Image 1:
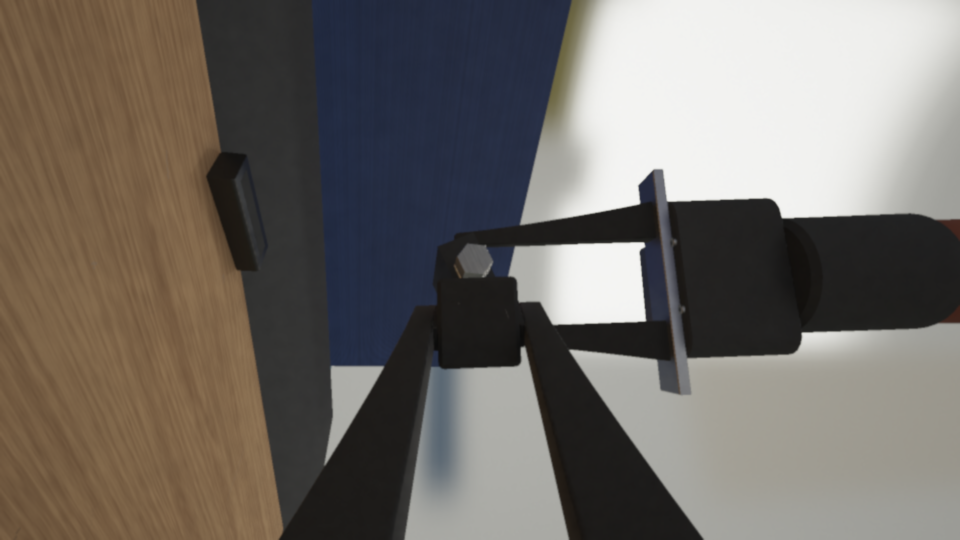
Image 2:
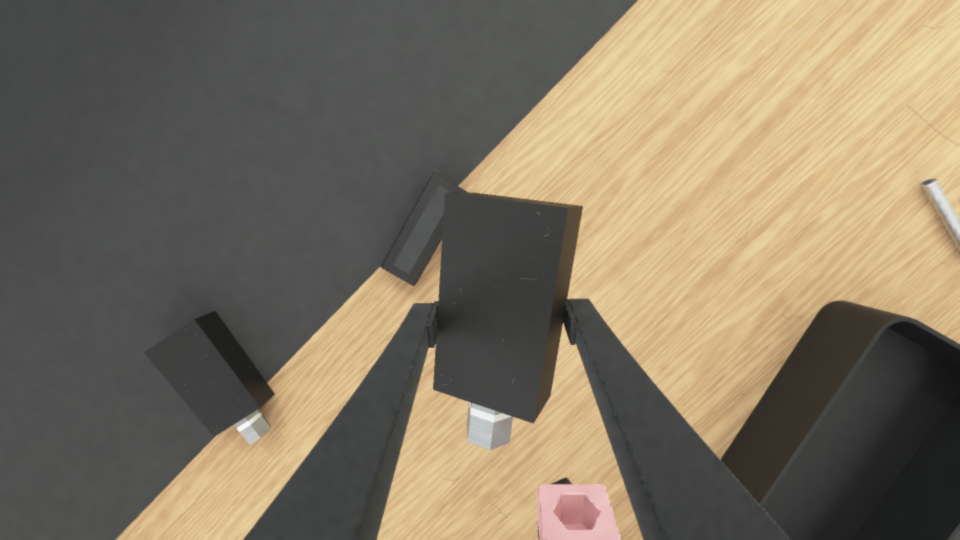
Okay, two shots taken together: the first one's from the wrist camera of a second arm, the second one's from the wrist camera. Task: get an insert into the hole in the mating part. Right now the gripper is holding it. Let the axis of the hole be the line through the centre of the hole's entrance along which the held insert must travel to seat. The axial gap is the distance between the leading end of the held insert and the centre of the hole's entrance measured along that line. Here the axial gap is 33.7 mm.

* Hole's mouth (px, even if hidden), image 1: x=478, y=326
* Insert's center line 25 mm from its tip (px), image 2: x=495, y=367
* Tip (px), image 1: x=475, y=258
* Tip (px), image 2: x=487, y=435
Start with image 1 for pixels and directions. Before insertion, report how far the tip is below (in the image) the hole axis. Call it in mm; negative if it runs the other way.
-30.9
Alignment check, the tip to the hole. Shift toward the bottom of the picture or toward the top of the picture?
Down
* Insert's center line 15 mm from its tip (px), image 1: x=471, y=269
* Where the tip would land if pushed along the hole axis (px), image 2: x=491, y=509
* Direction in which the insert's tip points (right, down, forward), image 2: [-0.10, 0.97, 0.22]
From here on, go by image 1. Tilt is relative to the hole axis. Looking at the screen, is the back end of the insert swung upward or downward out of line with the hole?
downward
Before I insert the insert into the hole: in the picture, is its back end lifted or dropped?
Dropped
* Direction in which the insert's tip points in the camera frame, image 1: [0.13, -0.33, -0.94]
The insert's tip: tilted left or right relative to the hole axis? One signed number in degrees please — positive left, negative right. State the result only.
-7
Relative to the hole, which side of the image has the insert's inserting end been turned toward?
Right
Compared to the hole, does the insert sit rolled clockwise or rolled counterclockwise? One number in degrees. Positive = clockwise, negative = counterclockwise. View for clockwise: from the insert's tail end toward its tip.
23
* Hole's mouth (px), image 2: x=576, y=510
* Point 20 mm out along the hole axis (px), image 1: x=478, y=329
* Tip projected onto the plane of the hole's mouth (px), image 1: x=474, y=238
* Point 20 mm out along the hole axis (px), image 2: x=578, y=467
